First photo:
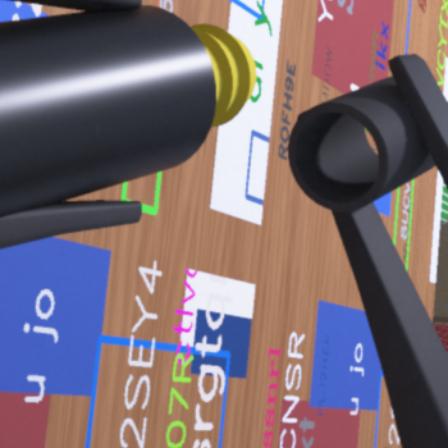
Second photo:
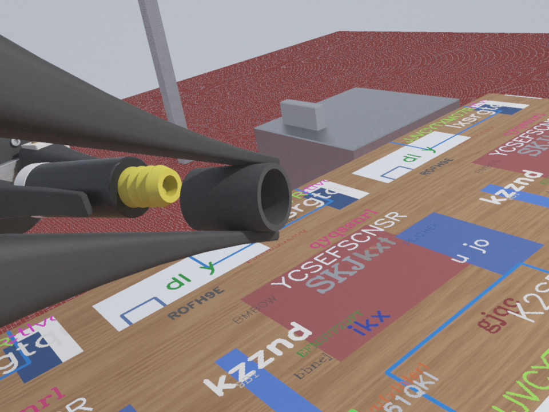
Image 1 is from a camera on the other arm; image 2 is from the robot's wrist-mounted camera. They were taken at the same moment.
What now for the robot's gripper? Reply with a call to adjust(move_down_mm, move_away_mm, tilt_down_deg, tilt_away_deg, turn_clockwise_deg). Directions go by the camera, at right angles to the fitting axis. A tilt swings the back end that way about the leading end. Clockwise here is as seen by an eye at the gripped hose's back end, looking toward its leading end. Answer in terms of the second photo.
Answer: adjust(-4.8, 17.9, 1, -3, 0)
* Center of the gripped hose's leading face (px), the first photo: (336, 157)
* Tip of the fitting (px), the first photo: (222, 72)
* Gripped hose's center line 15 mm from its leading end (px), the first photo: (374, 139)
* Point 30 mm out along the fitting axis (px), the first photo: (317, 52)
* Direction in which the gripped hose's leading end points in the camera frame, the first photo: [-0.58, 0.22, -0.79]
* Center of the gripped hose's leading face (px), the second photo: (199, 199)
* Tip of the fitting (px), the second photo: (170, 185)
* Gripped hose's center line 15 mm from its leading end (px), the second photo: (240, 198)
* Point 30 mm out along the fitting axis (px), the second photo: (236, 183)
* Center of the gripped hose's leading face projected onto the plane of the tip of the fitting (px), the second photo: (133, 200)
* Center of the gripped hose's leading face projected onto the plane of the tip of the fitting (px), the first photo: (246, 190)
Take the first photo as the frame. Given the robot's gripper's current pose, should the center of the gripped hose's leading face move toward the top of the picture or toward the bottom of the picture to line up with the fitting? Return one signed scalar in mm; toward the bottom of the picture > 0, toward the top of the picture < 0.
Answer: -18
